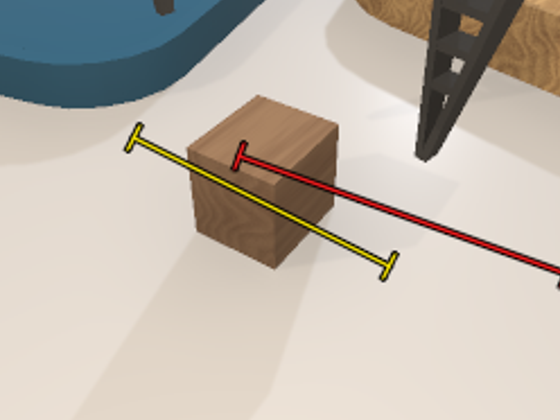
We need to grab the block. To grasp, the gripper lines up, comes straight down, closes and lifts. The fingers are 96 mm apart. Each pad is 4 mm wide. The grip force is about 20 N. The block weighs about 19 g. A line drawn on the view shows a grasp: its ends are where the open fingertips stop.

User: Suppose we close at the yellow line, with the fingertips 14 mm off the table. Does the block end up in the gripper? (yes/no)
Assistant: yes
